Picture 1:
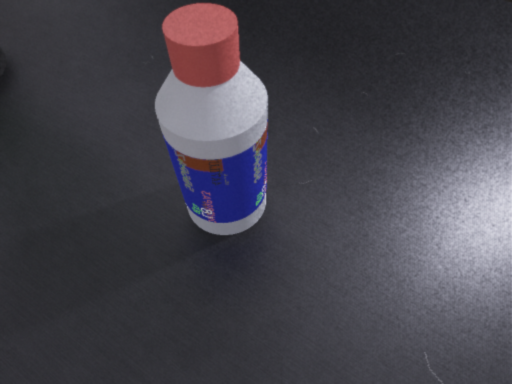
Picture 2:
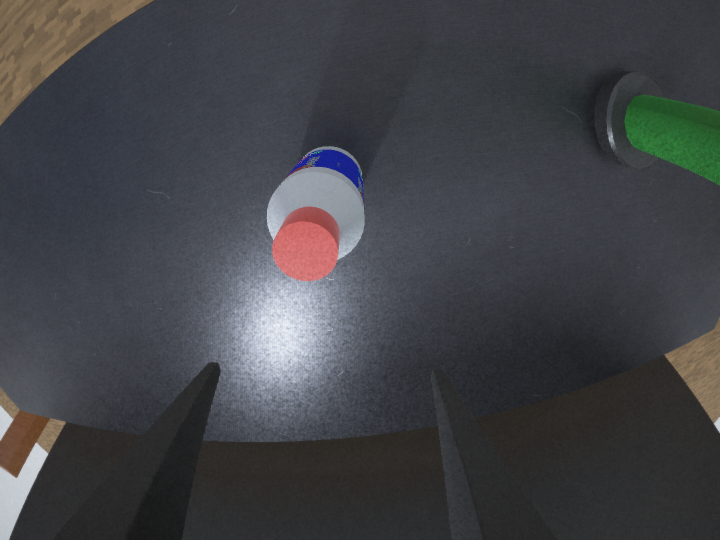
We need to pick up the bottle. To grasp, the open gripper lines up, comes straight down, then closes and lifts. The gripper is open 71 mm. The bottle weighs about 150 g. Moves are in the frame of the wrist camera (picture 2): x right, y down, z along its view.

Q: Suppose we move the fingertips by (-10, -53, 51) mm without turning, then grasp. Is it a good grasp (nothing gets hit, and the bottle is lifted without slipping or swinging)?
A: Yes

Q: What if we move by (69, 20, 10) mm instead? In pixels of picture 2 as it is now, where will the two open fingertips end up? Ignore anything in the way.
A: (418, 414) and (575, 396)

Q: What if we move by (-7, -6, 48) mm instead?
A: (244, 326) and (394, 329)
